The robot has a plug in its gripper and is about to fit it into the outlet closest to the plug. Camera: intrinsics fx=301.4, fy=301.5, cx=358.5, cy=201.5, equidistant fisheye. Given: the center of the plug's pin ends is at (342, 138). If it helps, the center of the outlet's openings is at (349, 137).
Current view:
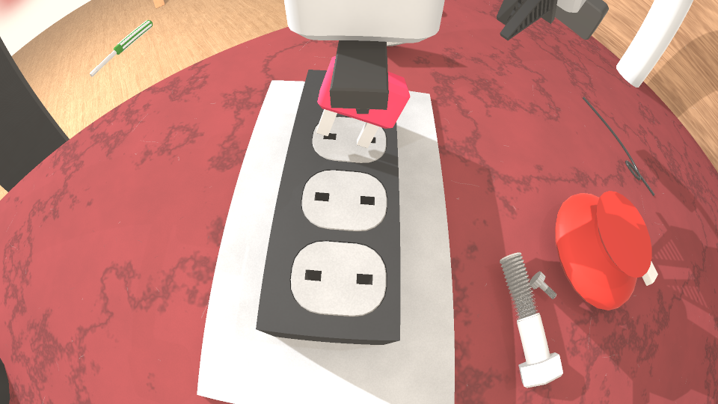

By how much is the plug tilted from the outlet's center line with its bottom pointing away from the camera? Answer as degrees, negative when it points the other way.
-12

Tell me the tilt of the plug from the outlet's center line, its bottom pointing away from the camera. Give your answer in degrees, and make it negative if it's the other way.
-12

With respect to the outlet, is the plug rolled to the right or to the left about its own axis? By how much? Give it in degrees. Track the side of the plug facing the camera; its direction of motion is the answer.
0 deg

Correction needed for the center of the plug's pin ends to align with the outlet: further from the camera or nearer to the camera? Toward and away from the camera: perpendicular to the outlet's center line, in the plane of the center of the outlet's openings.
further

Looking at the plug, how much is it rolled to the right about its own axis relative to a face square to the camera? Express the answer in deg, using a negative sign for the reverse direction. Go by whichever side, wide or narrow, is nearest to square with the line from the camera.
12

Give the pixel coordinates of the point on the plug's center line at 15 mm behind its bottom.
(352, 116)

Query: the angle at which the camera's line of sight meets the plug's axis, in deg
55 deg

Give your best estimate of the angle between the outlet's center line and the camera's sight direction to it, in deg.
42 deg

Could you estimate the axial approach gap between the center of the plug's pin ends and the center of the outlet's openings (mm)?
6 mm

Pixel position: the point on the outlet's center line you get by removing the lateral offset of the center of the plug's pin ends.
(350, 130)

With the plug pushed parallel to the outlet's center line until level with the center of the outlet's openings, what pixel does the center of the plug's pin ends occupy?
(341, 146)
